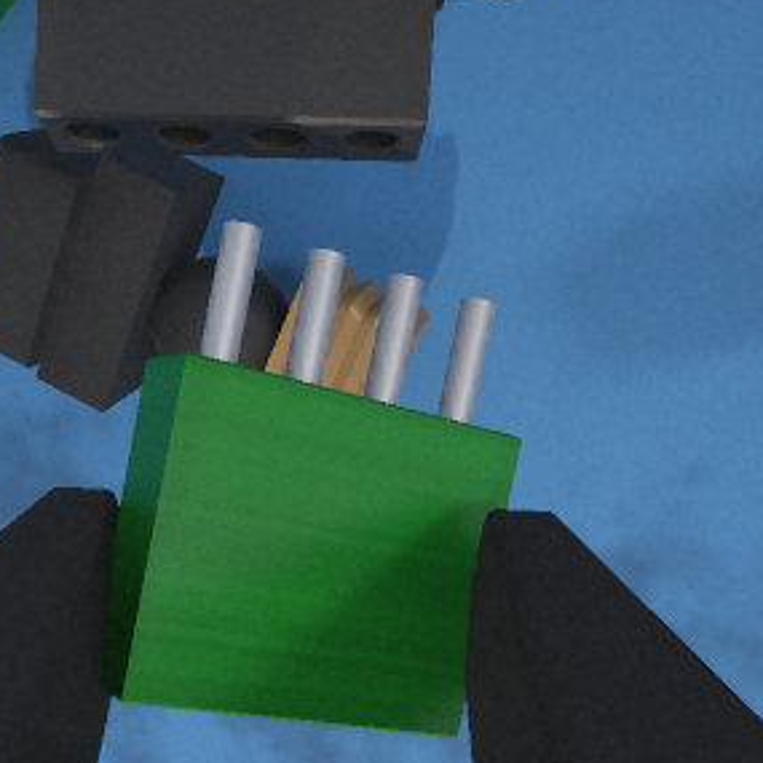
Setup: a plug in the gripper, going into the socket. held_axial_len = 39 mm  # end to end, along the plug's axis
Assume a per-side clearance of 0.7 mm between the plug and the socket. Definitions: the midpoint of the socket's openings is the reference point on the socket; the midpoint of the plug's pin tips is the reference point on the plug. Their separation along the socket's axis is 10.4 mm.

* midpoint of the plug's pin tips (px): (367, 267)
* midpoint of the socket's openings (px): (231, 140)
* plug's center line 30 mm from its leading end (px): (298, 608)
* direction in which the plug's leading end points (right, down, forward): [0.19, -0.98, -0.09]
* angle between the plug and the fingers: 56°
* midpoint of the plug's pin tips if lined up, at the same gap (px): (225, 261)
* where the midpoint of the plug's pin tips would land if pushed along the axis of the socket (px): (374, 144)
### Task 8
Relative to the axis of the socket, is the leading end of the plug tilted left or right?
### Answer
right
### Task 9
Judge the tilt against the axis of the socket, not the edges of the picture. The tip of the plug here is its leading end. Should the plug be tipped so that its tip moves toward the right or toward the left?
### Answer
Its tip should move toward the left.
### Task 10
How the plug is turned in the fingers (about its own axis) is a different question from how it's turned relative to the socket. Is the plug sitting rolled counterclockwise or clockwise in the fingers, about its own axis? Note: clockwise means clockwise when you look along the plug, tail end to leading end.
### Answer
clockwise
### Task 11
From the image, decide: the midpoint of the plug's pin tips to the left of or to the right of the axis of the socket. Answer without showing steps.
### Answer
right
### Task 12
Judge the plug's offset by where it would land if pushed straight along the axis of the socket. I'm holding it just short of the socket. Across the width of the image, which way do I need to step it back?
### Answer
To the left.
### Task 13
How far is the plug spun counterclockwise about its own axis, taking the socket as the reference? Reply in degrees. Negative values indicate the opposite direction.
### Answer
-29
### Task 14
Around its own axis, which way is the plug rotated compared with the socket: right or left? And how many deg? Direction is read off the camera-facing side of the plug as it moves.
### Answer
right, 29°
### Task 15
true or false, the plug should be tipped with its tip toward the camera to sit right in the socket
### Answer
false
